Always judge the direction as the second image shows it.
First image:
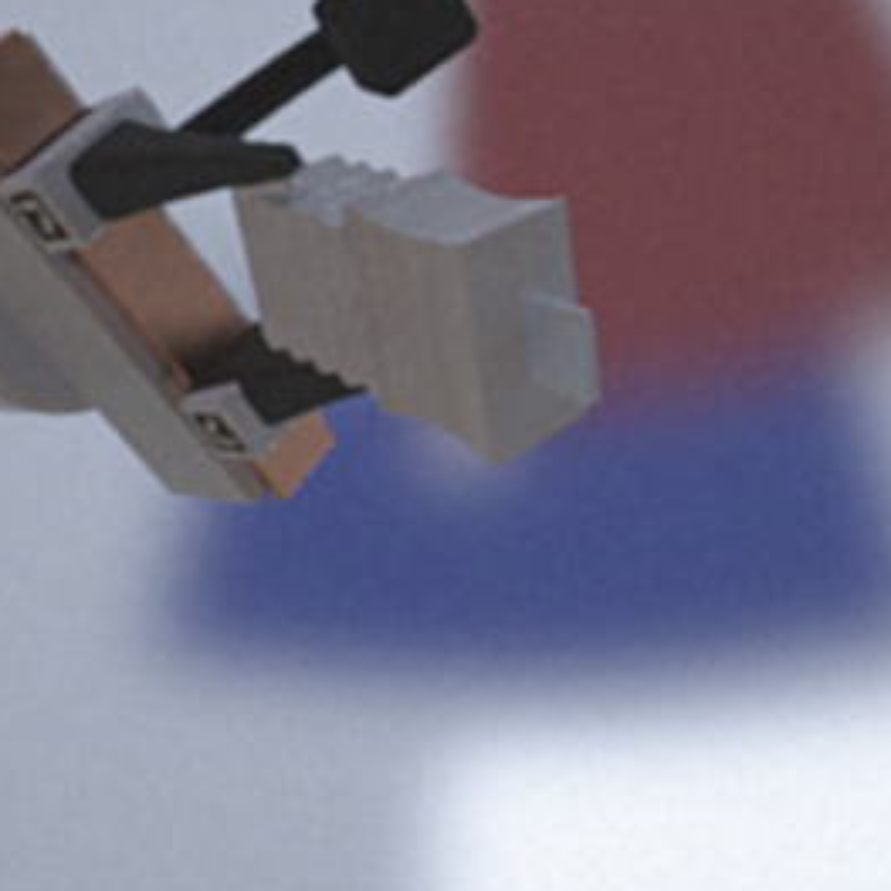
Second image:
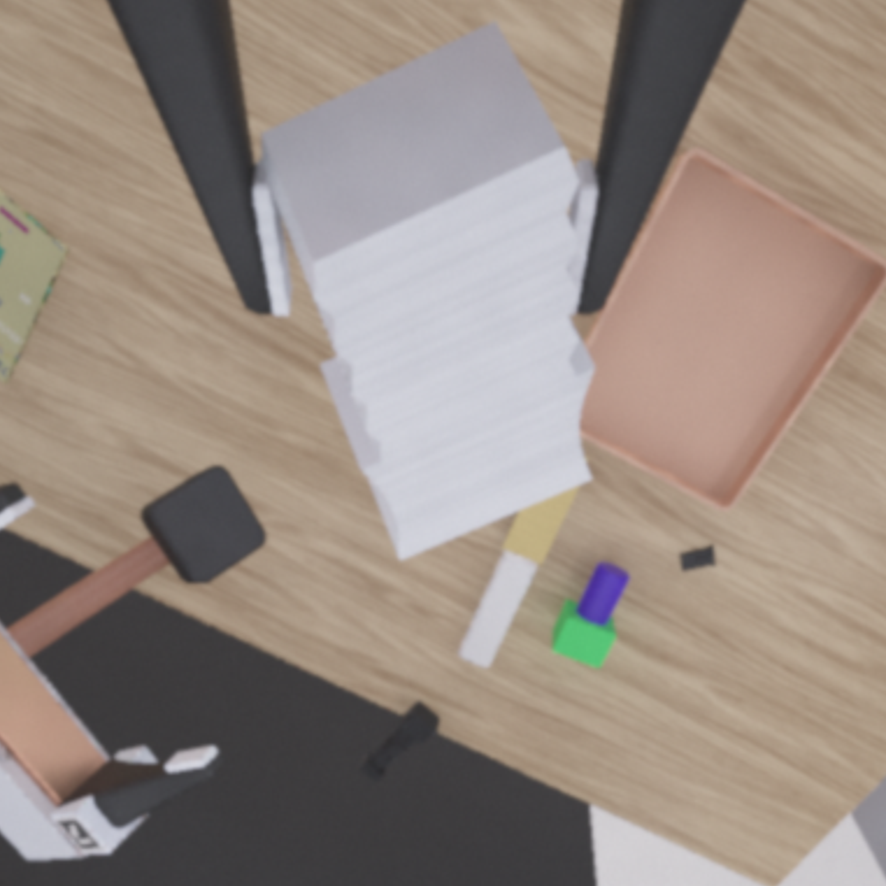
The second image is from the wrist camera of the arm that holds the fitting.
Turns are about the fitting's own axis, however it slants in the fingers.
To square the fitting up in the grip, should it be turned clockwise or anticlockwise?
Clockwise

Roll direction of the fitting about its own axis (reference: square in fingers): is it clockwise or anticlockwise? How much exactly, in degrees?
20 degrees anticlockwise

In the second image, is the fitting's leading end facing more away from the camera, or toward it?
Away
